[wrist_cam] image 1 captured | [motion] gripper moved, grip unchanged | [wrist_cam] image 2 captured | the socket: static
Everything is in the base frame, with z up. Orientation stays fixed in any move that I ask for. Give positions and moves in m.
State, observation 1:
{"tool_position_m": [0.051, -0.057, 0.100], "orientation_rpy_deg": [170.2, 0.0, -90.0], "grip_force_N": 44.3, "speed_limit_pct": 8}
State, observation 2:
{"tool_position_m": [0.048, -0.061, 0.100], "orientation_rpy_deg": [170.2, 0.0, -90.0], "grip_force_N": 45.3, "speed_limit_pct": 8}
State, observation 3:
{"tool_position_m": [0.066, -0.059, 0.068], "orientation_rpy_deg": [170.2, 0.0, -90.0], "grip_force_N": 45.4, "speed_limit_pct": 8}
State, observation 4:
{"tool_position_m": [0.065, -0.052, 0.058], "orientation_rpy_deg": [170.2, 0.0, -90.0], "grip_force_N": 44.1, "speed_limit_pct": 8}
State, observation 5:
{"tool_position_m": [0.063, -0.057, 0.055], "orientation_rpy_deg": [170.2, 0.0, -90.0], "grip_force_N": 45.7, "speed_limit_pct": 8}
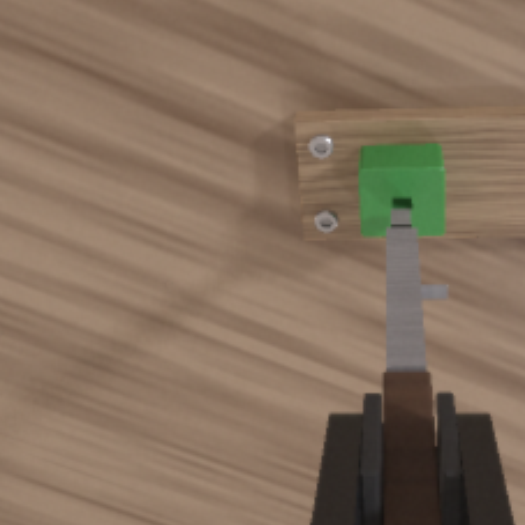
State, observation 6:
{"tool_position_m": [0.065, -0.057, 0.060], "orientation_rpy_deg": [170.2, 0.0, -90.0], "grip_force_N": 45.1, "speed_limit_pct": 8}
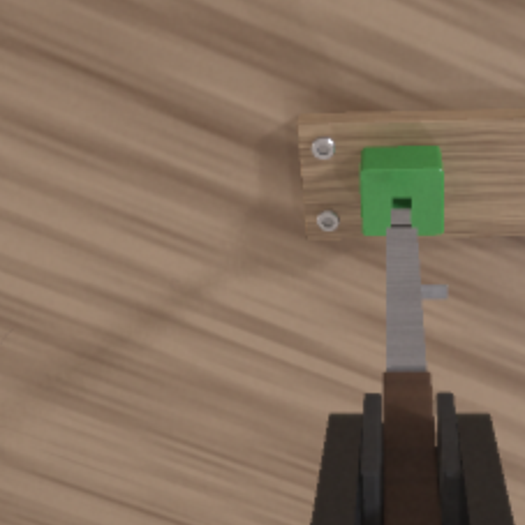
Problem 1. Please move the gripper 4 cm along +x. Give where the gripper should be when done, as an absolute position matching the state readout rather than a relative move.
[0.105, -0.057, 0.060]
